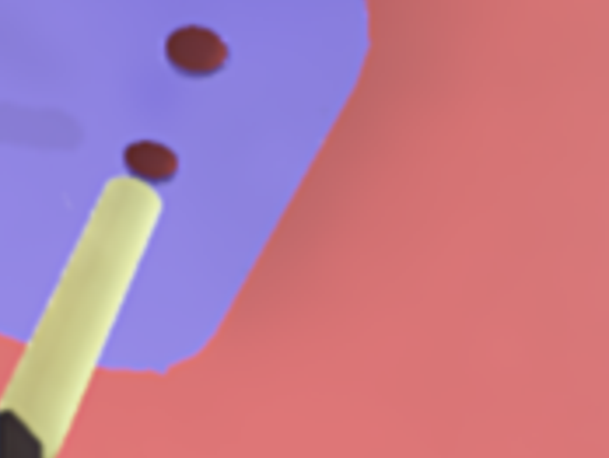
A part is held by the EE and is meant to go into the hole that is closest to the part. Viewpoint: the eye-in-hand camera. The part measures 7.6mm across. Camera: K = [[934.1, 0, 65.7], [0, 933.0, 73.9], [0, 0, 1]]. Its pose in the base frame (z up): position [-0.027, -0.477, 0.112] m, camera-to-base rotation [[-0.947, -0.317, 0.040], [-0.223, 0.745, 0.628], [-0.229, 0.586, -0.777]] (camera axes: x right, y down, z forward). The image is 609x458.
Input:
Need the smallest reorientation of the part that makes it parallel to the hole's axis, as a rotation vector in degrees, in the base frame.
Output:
[7, -7, 0]
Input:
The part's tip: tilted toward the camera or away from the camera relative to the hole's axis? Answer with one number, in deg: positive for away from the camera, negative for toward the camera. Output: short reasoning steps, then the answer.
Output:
Tip at [132, 197]
30 mm back along its center line: [41, 399]
If it were straight, that would be at [82, 396]
The difference has a component of 17.8 px away from the camera
At about 5.41 px/mm, that's 17.8 / 5.41 = 3.3 mm
Its rear end leans asin(3.3 / 30) = 6° that way, so its tip points toward the camera
Answer: -6
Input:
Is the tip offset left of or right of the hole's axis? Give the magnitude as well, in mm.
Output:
1.2 mm left
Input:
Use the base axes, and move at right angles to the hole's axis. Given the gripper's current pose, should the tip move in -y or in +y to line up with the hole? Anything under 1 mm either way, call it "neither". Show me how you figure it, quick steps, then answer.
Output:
Move right ≈ 1.2 mm, along [-0.99, -0.10, 0.00]
Move away from the camera ≈ 3.3 mm, along [-0.10, 0.99, 0.00]
y: 1.2 × -0.1 + 3.3 × 0.99 = 3.1 mm
Answer: +y
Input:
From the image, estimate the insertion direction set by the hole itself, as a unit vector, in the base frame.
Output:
[0.00, 0.00, -1.00]
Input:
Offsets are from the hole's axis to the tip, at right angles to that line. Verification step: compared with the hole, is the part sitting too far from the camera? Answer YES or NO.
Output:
NO
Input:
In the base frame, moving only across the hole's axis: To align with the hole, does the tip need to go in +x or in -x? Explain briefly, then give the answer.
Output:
Move right ≈ 1.2 mm, along [-0.99, -0.10, 0.00]
Move away from the camera ≈ 3.3 mm, along [-0.10, 0.99, 0.00]
x: 1.2 × -0.99 + 3.3 × -0.1 = -1.5 mm
Answer: -x
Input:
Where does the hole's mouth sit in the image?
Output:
[149, 164]
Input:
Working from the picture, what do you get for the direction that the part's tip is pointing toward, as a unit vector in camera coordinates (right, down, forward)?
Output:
[0.37, -0.63, 0.68]
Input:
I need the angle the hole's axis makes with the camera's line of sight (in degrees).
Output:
43
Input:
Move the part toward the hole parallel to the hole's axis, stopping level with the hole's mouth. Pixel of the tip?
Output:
[145, 145]
